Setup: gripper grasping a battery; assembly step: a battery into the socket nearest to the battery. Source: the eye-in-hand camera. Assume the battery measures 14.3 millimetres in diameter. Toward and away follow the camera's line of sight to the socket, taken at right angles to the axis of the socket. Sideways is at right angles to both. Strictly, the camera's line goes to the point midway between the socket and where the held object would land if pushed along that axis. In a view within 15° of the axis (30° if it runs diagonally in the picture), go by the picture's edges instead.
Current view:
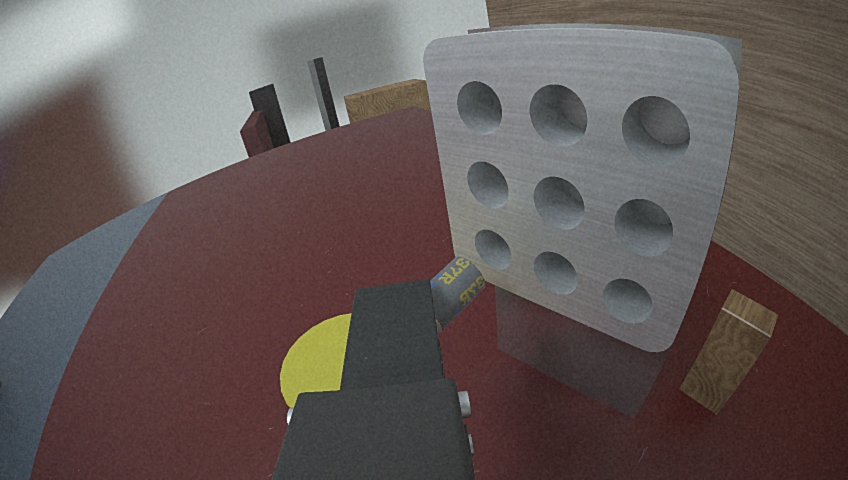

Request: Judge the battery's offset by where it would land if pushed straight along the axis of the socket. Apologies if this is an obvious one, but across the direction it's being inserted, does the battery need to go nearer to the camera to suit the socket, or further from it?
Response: further
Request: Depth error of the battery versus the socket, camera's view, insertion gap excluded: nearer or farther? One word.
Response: nearer
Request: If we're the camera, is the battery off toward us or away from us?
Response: toward us
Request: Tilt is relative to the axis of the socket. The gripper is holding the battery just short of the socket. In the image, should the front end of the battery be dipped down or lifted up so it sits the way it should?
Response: down
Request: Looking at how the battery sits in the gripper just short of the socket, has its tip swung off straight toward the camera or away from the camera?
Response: Its tip has swung 11.4° toward the camera.
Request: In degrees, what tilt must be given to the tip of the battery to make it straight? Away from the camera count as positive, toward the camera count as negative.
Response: +11.4°
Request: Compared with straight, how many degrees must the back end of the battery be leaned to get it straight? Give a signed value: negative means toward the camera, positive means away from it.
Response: -11.4°
